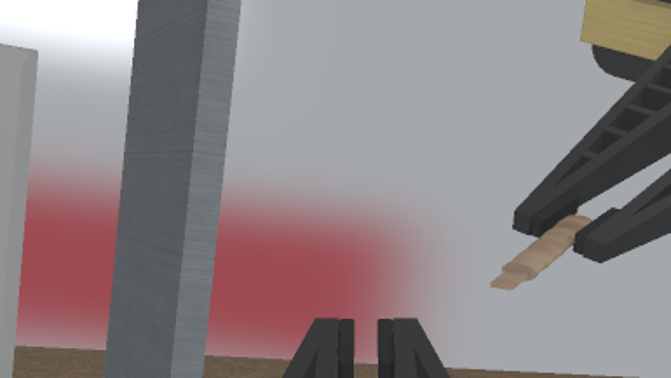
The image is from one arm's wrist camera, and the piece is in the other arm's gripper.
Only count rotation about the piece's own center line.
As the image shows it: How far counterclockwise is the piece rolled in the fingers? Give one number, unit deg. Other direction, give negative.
12.6
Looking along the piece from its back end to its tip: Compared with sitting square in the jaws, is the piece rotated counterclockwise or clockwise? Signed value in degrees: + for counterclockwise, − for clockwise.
-12.6
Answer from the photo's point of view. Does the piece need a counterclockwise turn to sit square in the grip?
No
